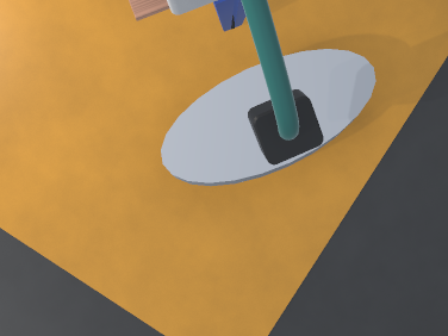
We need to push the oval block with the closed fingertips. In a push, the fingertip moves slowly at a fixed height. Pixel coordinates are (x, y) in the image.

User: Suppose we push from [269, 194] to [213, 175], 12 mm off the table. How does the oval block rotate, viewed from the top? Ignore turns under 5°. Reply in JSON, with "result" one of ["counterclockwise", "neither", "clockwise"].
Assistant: {"result": "clockwise"}
